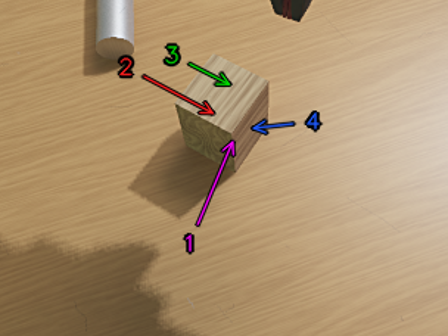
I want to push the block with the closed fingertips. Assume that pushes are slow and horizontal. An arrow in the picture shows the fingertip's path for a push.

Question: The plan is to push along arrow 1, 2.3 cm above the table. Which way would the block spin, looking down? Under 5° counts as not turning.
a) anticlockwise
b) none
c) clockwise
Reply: a
